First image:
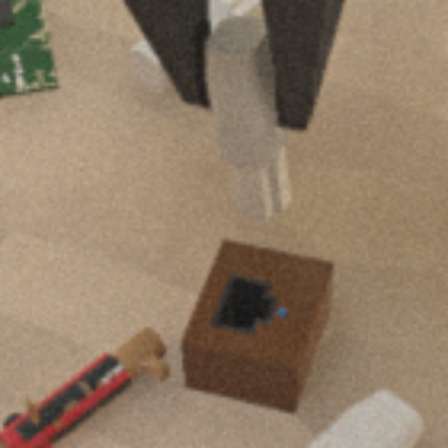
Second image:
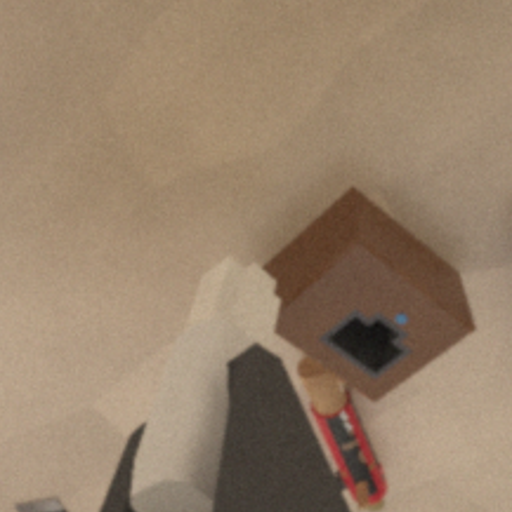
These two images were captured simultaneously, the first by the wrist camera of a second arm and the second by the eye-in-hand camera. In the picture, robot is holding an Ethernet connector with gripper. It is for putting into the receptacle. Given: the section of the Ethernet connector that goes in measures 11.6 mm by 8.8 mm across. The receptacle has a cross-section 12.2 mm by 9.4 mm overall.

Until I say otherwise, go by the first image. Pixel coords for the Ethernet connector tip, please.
[263, 202]
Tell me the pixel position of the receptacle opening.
[241, 304]
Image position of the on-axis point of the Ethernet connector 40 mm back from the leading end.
[239, 45]
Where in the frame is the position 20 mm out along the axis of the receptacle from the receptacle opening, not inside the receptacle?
[240, 239]
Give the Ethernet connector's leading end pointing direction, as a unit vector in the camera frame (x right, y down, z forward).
[0.17, 0.62, 0.76]
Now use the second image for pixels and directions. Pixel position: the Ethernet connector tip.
[242, 286]
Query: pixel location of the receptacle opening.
[365, 345]
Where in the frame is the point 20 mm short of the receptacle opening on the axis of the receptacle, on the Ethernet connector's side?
[375, 430]
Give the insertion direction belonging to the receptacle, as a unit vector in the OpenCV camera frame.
[0.02, -0.55, 0.83]
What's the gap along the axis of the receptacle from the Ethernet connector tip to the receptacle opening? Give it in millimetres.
2.9 mm
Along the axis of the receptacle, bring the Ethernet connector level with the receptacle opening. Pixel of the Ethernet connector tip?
[242, 276]
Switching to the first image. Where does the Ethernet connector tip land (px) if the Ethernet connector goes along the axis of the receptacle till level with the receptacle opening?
[262, 212]
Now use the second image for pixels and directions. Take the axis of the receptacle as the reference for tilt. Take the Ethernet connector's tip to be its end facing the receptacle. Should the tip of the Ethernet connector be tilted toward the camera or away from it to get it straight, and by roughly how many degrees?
Away from the camera, 4°
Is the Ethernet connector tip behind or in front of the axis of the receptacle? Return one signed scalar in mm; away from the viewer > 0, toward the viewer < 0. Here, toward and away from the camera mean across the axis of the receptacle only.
-15.9
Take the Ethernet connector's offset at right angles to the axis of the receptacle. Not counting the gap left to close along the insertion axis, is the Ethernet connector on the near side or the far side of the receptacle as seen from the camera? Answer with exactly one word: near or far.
near
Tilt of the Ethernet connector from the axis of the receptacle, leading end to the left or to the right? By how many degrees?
Right, 8 degrees
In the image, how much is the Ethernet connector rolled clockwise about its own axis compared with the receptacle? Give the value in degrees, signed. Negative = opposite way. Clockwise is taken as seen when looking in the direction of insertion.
4
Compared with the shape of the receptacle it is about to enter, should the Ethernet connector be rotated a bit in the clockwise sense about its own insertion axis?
No
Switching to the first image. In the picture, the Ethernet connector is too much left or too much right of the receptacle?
Too much right
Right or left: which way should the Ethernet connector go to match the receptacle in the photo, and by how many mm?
Left, 4.5 mm
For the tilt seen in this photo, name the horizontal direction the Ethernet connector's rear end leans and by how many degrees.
Left, 7°
